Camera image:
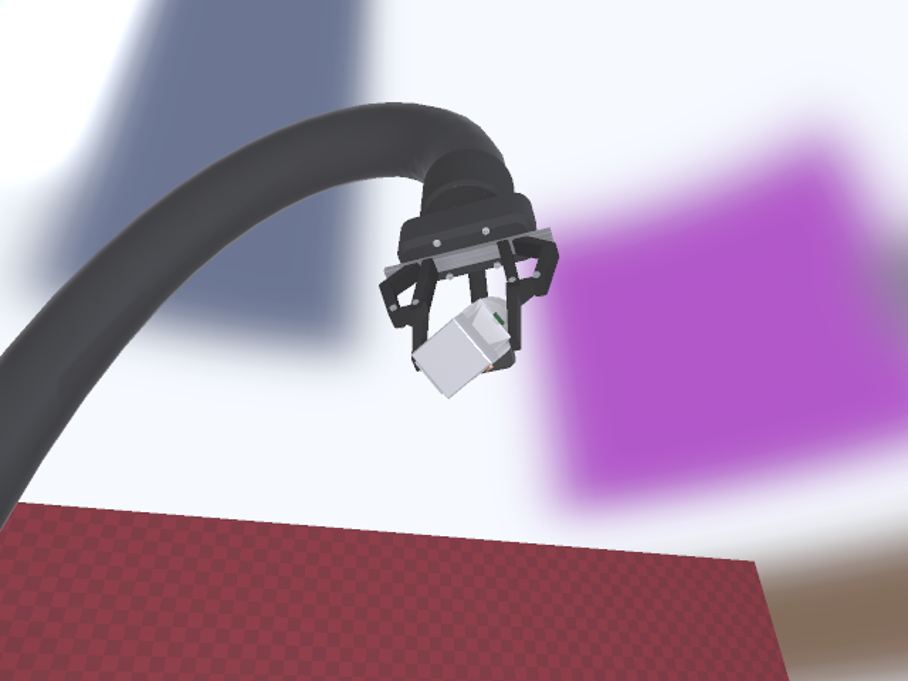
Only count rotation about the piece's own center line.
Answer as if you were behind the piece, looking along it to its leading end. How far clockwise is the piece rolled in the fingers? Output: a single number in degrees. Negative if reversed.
28
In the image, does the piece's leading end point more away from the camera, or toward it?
toward
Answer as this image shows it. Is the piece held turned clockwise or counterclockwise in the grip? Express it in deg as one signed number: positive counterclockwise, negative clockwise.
28
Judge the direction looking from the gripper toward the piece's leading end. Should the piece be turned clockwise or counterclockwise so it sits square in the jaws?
counterclockwise
